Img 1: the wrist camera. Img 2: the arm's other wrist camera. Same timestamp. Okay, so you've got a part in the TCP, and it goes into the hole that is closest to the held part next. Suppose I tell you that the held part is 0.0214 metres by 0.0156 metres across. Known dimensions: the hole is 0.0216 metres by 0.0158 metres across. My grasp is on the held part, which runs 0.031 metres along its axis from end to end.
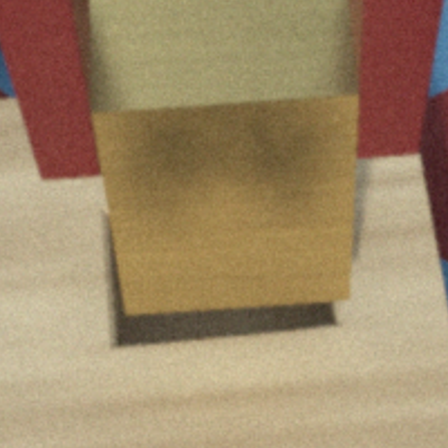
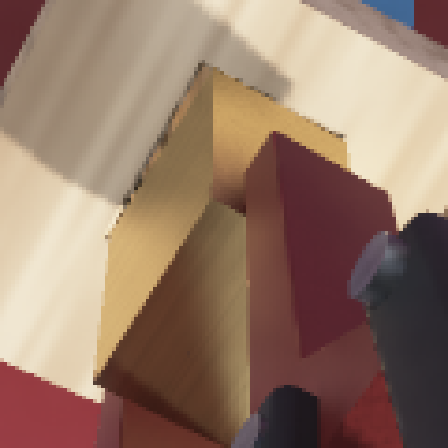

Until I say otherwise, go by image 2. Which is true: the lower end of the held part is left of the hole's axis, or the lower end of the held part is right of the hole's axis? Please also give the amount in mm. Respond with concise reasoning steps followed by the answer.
Leading end at x=227, y=188, hole at x=222, y=186
Gap along the axis ≈ 3.7 mm
Pushed straight in, it lands at x=227, y=173
Its miss has a component of 4.6 px right
Scale that way ≈ 9.57 px/mm
Offset = 4.6 / 9.57 = 0.5 mm
Final answer: right, 0.5 mm
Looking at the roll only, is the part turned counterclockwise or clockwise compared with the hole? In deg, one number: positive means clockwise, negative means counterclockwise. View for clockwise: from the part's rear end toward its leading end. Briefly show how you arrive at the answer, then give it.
Across its leading end, its midline runs from x=160, y=152 to x=292, y=223
Matched to the hole, that would run from x=159, y=154 to x=293, y=220
So it's rolled about 2° clockwise
Final answer: 2
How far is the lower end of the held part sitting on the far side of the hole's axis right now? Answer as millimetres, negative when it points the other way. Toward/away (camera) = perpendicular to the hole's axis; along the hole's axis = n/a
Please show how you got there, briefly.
Image 2: leading end at x=227, y=188, hole at x=222, y=186
Image 1: leading end at x=233, y=240, hole at x=218, y=264
Let g be the gap along the axis, d the offset away from image 2's camera, and s the offset to the right in image 2
s ≈ 0.5 mm
In image 2 it looks 0.1 mm out along the axis: 0.42 g + 0.91 d = 0.1
In image 1 it looks 2.3 mm out along the axis: 0.55 g - 0.41 d - 0.73 s = 2.3
Solving: g = 3.7 mm, d = -1.6 mm
Final answer: -1.6
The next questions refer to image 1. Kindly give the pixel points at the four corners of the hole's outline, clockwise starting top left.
x=106, y=211, x=317, y=189, x=337, y=321, x=115, y=343
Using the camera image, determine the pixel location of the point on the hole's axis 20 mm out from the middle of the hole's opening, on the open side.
x=209, y=141
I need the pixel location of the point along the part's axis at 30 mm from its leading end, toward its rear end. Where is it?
x=220, y=34
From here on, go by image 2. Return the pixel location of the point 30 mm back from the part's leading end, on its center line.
x=227, y=328
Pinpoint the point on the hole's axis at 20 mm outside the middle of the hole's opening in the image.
x=222, y=274
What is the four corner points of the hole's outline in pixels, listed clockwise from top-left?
x=203, y=67, x=338, y=137, x=240, y=298, x=108, y=235
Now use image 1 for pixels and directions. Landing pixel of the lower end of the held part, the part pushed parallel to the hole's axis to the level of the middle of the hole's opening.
x=234, y=260
